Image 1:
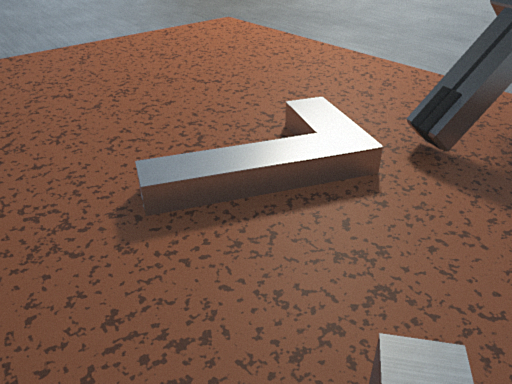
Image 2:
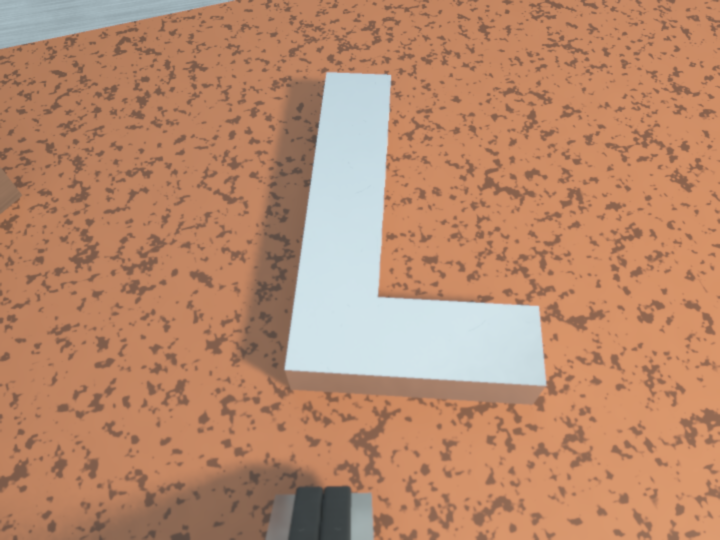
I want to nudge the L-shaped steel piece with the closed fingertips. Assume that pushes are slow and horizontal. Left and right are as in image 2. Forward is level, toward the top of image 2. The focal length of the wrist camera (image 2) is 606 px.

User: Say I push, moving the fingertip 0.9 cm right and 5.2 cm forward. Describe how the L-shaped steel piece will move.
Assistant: It slides along with almost no turn.

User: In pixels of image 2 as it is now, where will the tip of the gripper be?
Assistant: [358, 336]

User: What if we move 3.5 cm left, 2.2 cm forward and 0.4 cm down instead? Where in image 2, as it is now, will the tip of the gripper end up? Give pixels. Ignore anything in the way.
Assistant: [204, 439]

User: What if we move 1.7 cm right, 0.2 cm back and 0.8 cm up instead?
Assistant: [392, 524]

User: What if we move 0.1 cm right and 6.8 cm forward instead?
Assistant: [334, 289]

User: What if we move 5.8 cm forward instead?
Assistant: [330, 319]

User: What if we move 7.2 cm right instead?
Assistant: [605, 520]

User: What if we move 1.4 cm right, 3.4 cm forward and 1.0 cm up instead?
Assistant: [378, 380]
